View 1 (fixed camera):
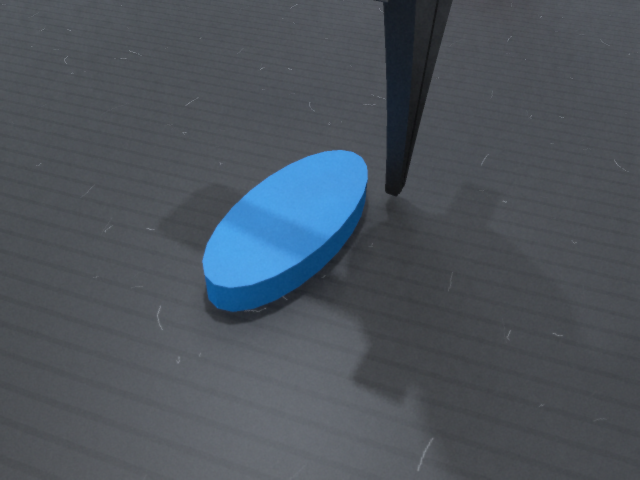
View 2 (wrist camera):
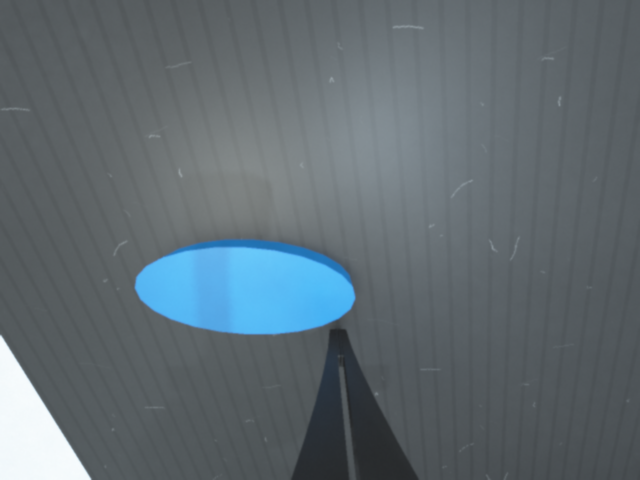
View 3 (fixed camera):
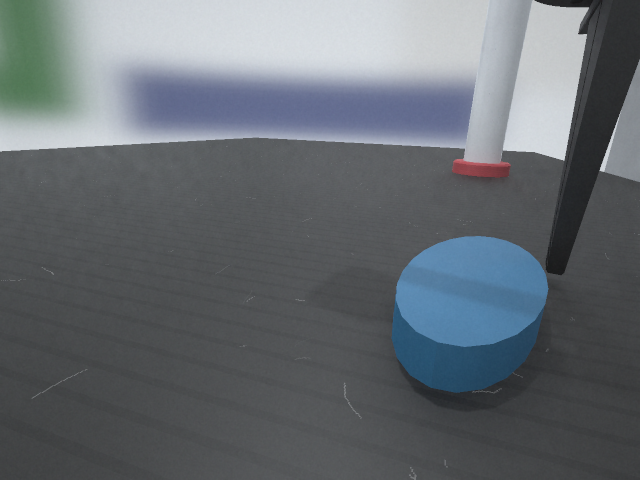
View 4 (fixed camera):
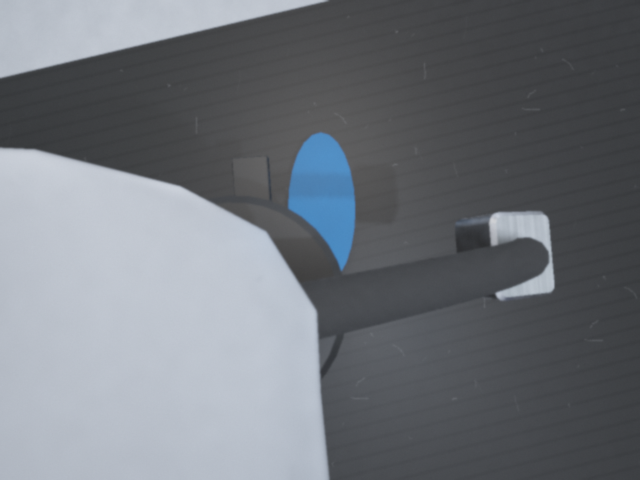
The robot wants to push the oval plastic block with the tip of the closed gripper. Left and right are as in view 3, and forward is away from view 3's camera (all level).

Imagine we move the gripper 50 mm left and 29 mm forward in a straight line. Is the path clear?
No
